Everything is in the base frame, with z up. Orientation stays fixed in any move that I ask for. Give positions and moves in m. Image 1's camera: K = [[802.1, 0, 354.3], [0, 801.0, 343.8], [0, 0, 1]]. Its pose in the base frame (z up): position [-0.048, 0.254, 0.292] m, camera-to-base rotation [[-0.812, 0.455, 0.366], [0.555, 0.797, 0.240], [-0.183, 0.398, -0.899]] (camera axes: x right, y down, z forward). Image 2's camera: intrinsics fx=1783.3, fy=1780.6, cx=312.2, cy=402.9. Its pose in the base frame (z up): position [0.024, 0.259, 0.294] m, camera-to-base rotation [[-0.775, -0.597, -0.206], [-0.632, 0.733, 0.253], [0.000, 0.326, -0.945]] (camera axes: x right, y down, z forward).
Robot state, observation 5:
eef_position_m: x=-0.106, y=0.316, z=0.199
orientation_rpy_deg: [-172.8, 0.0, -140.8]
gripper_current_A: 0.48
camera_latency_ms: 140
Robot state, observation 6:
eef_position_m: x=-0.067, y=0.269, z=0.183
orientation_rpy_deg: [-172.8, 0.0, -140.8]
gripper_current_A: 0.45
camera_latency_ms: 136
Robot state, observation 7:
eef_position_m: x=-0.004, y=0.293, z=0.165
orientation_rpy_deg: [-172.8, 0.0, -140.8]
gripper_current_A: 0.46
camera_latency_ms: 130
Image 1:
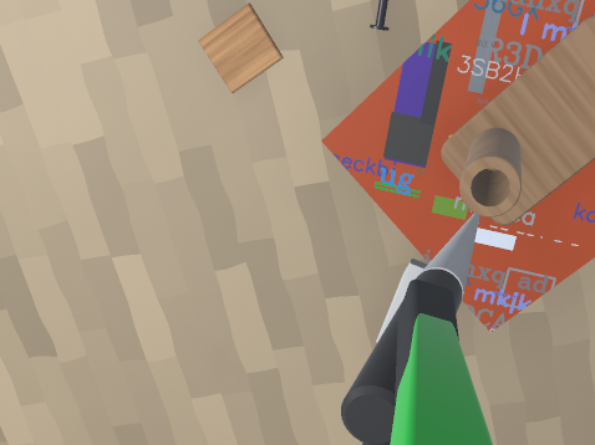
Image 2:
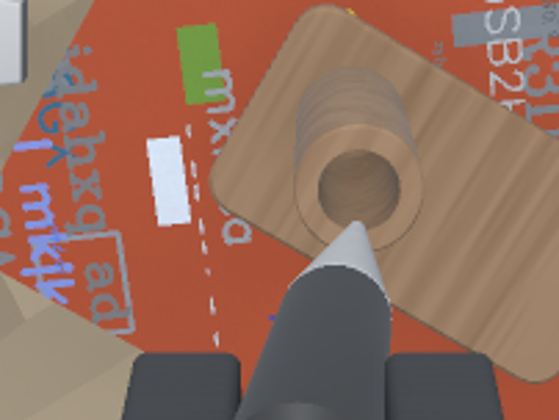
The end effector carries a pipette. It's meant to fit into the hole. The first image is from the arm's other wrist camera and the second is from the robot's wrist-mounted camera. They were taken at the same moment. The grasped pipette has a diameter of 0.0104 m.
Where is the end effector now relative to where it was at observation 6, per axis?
x=0.063, y=0.024, z=-0.018
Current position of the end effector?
x=-0.004, y=0.293, z=0.165
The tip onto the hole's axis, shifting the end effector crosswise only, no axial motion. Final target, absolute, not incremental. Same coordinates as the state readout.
x=-0.006, y=0.294, z=0.165
